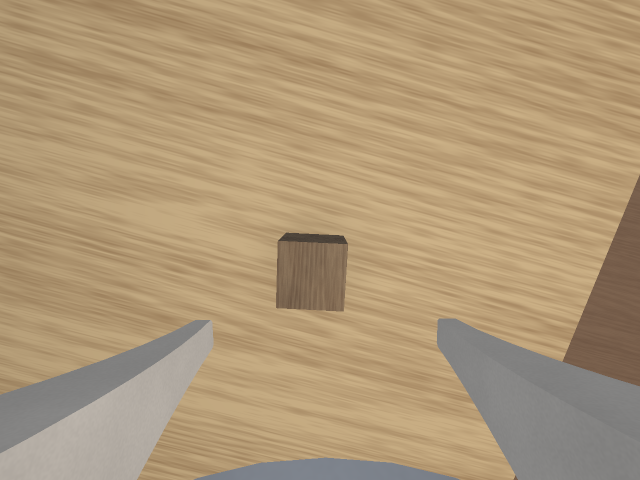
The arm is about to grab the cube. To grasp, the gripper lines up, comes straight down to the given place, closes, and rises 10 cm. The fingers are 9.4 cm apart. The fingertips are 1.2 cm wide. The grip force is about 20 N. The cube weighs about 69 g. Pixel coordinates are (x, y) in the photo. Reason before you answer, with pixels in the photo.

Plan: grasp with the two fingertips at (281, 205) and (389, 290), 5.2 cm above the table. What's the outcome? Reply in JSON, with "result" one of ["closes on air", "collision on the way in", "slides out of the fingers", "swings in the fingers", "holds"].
Way in: clear.
Between the pads: nothing. They close 0.3 cm short of it.
Answer: {"result": "closes on air"}
